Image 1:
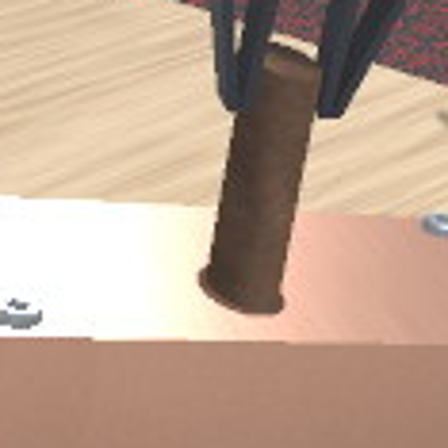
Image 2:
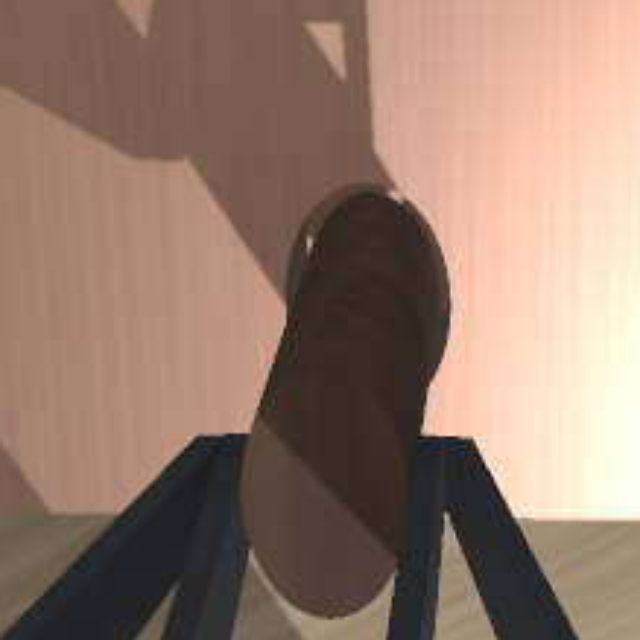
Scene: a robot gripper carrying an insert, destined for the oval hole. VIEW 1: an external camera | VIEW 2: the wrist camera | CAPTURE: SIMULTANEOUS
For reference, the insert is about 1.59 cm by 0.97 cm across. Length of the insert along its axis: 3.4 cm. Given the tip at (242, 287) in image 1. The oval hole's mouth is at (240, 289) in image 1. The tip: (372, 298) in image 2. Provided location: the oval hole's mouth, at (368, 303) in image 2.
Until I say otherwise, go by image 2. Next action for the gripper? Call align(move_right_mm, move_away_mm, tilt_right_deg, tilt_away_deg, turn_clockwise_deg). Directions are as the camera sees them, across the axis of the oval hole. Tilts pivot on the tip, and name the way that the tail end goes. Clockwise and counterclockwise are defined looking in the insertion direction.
align(-0.2, 0.6, 0, 0, 0)

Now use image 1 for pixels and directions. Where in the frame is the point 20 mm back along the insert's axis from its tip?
(266, 156)

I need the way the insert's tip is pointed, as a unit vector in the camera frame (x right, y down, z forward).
[-0.21, 0.92, 0.33]

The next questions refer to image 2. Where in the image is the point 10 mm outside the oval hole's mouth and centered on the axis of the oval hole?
(355, 353)

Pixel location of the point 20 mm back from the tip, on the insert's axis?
(347, 404)

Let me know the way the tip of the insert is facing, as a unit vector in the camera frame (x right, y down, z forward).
[0.01, -0.41, 0.91]

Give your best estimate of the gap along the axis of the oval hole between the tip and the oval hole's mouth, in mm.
0.2 mm

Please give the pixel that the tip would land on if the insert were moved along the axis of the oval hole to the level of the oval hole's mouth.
(372, 297)

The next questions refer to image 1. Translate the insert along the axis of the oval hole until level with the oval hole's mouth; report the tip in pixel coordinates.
(241, 288)
